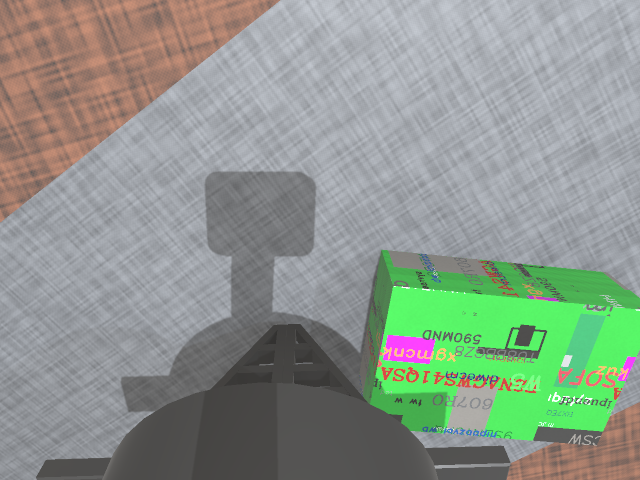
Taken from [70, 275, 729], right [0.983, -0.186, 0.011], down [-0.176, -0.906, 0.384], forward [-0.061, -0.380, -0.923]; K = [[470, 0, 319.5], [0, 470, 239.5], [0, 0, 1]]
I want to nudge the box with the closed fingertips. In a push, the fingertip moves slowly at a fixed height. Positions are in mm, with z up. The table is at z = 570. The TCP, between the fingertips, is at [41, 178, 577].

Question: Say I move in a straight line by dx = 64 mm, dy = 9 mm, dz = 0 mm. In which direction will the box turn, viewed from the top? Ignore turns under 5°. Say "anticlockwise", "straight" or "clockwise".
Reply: clockwise

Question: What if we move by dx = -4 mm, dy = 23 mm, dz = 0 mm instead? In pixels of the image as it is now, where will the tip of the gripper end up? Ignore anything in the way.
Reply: [263, 279]

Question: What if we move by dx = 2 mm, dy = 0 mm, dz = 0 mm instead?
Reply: [292, 328]

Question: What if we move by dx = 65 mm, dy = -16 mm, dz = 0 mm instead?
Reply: [461, 337]

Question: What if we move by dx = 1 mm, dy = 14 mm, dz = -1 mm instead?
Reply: [282, 296]

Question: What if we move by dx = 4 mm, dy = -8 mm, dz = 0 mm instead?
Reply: [302, 345]

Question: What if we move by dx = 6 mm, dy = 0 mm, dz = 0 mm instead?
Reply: [302, 327]
